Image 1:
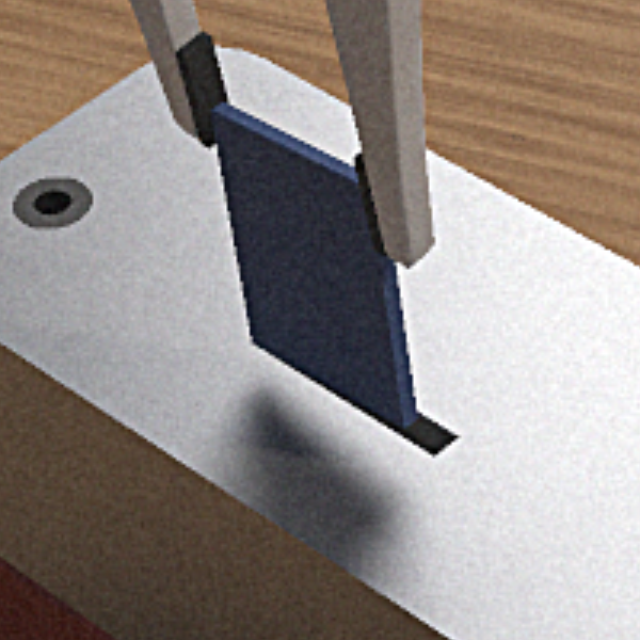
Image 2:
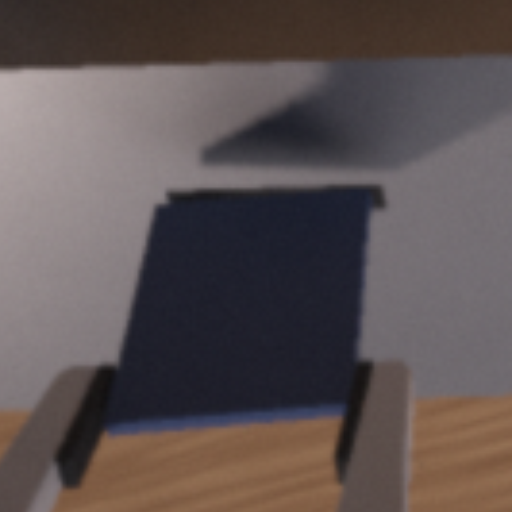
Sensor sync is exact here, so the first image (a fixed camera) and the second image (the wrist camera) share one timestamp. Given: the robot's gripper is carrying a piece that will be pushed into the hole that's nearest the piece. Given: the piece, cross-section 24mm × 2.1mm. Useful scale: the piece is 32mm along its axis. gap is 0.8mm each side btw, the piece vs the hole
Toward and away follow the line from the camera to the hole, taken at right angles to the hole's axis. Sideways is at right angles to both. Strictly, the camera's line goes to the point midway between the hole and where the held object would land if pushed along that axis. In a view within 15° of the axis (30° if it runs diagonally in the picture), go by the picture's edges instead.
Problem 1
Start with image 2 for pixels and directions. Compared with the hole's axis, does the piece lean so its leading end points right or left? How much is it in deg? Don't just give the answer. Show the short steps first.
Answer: Leading end at (264, 201)
30 mm back along its center line: (232, 404)
If it were straight, that would be at (203, 403)
The difference has a component of 28.6 px right
At about 10.35 px/mm, that's 28.6 / 10.35 = 2.8 mm
Its back end leans asin(2.8 / 30) = 5° that way, so its leading end points left
=> 5° left
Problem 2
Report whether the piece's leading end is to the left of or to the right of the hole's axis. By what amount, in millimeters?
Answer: 1.1 mm left
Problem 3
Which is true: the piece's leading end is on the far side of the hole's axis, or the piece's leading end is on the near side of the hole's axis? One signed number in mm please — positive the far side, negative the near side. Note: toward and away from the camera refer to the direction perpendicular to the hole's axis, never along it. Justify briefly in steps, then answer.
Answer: Image 2: leading end at (264, 201), hole at (275, 200)
Image 1: leading end at (333, 381), hole at (361, 393)
Let g be the gap along the axis, d the offset away from image 2's camera, and s the offset to the right in image 2
s ≈ -1.1 mm
In image 2 it looks 0.5 mm out along the axis: 0.69 g + 0.72 d = 0.5
In image 1 it looks -2.8 mm across the axis (right is positive): 0.94 d - 0.34 s = -2.8
Solving: g = 4.2 mm, d = -3.4 mm
=> -3.4
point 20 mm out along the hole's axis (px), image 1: (348, 258)
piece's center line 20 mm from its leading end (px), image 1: (310, 236)
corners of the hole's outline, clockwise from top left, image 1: (267, 351), (290, 334), (457, 437), (434, 455)
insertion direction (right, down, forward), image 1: [0.03, 0.76, 0.65]
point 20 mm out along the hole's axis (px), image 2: (238, 323)
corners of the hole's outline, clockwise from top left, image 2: (163, 191), (381, 185), (386, 208), (171, 214)
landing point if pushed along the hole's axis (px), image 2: (272, 177)
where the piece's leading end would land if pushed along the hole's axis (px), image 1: (336, 409)
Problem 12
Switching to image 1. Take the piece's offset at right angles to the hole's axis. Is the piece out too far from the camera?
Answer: No
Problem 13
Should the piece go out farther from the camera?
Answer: Yes
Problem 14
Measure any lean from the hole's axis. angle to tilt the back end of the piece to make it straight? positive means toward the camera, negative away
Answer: +5°
